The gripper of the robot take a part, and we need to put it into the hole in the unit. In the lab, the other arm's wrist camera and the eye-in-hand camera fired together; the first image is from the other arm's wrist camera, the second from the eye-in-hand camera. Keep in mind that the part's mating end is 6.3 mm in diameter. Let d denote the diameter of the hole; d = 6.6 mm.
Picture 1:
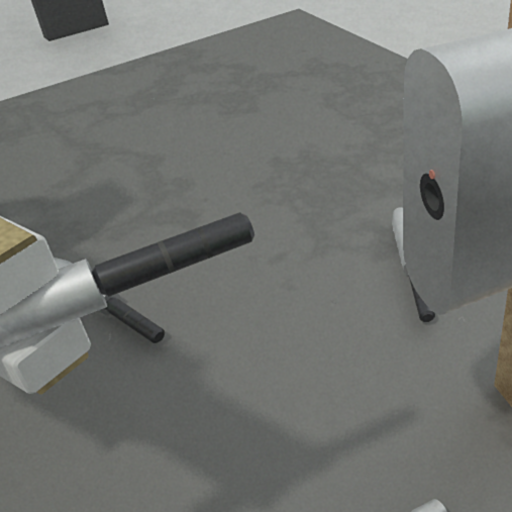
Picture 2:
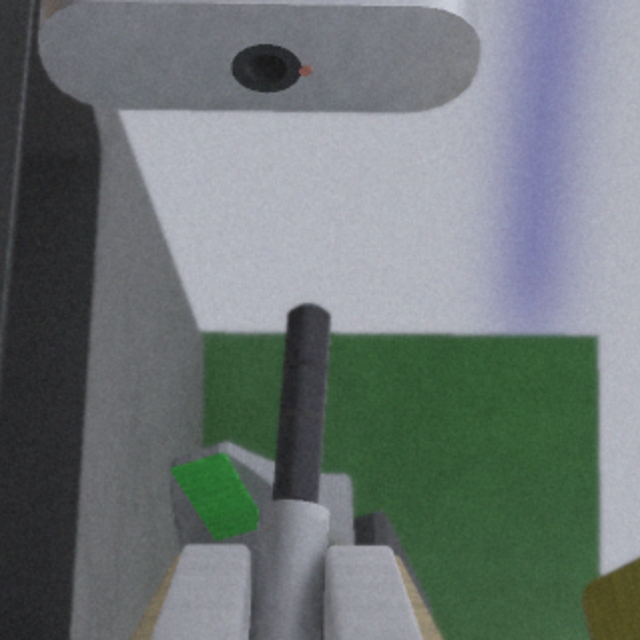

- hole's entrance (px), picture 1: [431, 196]
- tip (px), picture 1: [250, 225]
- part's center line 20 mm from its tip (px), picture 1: [150, 262]
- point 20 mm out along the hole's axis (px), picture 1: [351, 222]
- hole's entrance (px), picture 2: [266, 69]
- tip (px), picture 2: [309, 310]
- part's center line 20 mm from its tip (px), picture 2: [299, 441]
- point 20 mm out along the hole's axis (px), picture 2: [264, 179]
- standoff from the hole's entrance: 42 mm
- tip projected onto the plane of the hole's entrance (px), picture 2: [309, 68]
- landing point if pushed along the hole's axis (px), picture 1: [432, 171]
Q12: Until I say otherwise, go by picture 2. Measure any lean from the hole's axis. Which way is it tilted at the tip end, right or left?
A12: right
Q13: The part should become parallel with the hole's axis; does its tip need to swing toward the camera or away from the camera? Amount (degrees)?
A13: away, 1.2°
